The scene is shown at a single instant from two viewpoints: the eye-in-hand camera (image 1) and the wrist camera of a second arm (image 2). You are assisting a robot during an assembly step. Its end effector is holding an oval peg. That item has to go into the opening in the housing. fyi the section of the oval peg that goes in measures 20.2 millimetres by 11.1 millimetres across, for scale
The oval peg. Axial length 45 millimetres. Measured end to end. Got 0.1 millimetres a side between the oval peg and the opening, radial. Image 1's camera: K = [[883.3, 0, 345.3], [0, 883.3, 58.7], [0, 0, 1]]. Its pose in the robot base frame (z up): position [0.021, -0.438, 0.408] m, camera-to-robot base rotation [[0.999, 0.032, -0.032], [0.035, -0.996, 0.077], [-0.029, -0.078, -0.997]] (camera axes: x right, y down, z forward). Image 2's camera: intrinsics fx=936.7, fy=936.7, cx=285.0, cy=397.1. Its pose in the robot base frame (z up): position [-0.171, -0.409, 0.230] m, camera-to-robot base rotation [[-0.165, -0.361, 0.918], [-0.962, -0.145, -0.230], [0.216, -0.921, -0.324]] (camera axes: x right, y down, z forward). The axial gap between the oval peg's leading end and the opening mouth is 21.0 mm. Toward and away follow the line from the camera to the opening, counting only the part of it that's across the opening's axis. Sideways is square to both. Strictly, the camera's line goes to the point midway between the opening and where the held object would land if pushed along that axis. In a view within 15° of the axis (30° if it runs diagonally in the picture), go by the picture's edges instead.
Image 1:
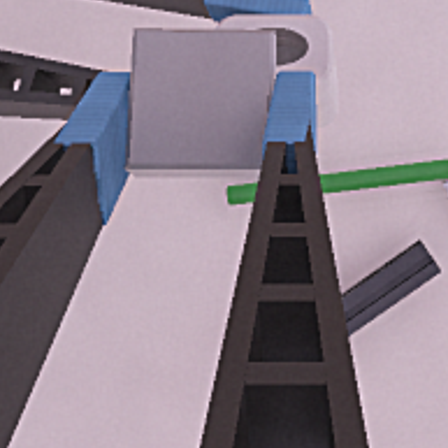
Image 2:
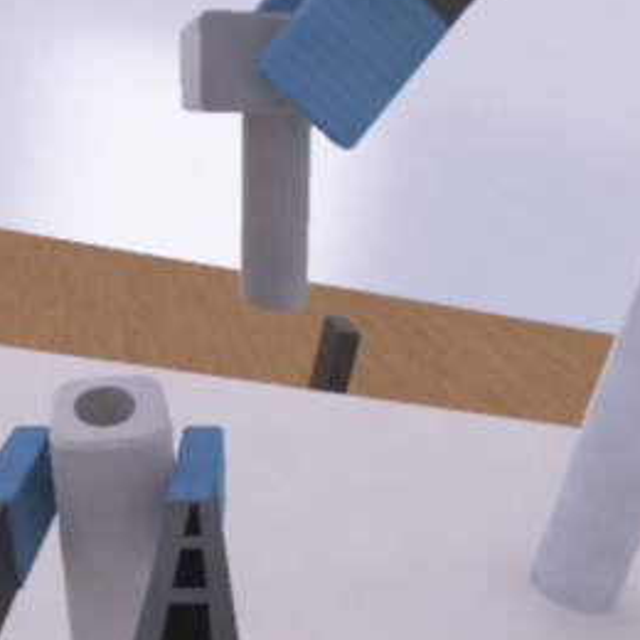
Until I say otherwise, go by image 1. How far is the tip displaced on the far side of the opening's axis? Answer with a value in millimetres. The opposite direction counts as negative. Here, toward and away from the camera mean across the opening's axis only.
-22.4

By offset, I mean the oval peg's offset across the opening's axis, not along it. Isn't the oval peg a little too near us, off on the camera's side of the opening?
Yes

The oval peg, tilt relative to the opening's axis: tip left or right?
left

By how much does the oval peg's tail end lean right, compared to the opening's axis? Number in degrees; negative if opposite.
3

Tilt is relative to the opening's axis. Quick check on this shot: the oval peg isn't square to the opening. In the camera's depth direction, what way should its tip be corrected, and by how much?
Toward the camera, 4°

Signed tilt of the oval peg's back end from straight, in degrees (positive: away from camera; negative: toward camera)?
-4°
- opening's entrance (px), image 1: (272, 46)
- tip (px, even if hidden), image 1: (220, 136)
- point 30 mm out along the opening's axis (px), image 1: (259, 8)
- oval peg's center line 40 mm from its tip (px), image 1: (203, 101)
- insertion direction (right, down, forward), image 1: [0.02, 0.30, 0.95]
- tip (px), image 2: (273, 299)
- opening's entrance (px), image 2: (104, 405)
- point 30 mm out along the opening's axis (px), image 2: (91, 244)
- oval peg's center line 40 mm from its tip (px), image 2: (277, 52)
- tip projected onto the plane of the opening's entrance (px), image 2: (274, 411)
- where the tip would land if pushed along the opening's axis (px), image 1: (232, 153)

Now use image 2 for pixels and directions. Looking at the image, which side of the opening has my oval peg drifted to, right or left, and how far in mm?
Right, 30.7 mm

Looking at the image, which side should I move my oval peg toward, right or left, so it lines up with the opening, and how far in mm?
Left, 30.7 mm
